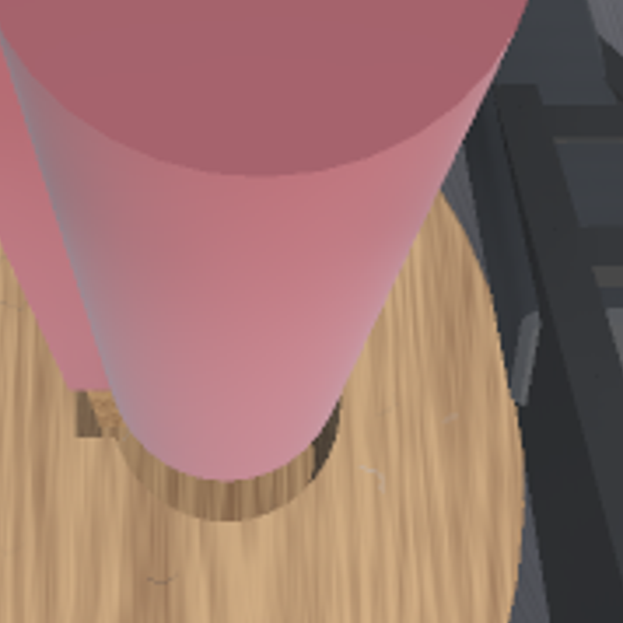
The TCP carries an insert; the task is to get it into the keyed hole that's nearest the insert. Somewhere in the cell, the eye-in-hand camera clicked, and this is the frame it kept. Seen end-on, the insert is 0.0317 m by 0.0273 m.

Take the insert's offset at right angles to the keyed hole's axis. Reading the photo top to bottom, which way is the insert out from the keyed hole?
Toward the top

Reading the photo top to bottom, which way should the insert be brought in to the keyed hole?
Toward the bottom

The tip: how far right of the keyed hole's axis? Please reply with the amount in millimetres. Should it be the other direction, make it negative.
-0.2

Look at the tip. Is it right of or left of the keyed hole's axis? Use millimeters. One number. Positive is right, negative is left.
-0.2

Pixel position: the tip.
(225, 356)

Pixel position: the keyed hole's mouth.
(225, 398)

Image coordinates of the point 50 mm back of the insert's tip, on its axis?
(232, 254)

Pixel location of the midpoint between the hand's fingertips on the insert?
(207, 3)

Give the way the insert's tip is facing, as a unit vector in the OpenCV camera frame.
[0.00, 0.43, 0.90]

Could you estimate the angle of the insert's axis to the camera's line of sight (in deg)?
10°

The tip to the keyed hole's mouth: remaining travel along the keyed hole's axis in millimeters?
Hard to tell from nearly end-on: about 11 to 33 mm. A side view would help.

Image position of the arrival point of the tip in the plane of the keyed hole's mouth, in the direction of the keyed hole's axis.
(223, 382)
